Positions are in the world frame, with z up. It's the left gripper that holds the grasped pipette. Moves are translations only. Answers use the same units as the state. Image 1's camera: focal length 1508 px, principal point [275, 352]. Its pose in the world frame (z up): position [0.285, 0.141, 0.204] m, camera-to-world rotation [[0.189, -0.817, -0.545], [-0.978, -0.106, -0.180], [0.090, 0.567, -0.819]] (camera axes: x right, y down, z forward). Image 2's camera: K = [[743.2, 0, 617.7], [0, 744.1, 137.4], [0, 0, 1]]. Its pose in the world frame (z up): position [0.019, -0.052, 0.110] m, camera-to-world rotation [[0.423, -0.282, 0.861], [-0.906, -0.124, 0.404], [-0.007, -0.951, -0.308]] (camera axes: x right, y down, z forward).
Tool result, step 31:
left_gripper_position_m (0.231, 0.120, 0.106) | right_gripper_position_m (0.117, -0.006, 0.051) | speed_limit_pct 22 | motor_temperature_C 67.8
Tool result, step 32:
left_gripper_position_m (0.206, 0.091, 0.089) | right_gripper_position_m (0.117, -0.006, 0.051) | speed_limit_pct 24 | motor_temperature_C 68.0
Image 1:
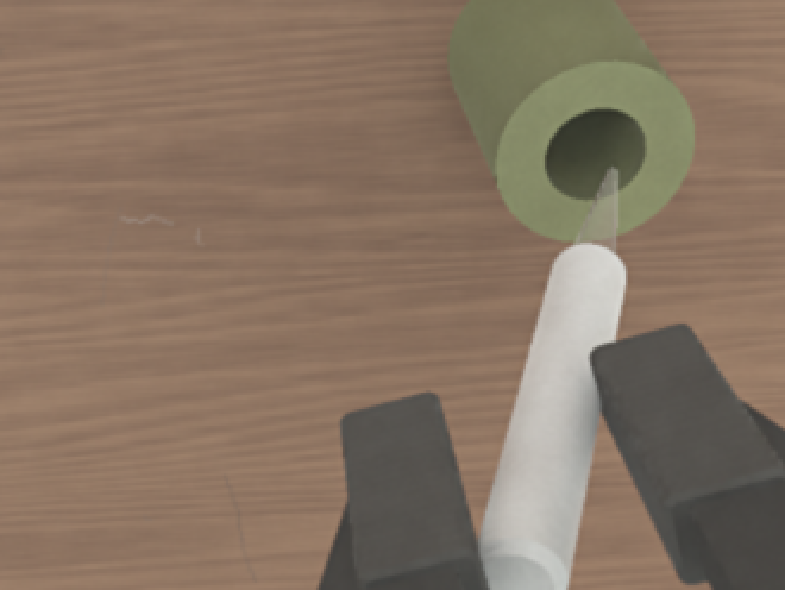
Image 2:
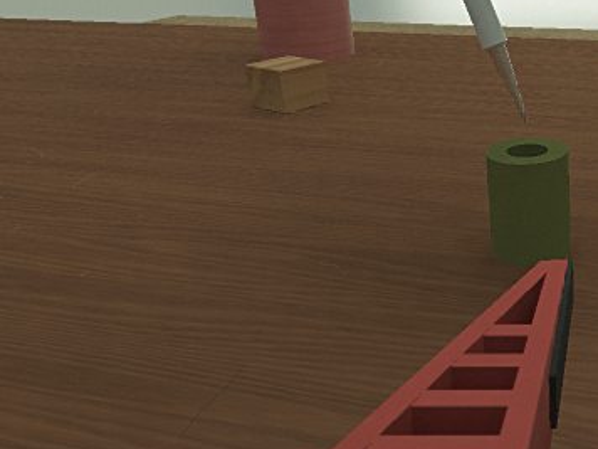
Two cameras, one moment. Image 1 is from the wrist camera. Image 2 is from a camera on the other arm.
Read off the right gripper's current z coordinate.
0.051

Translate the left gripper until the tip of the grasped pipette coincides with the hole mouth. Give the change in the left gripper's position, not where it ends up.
(-0.002, -0.001, -0.009)
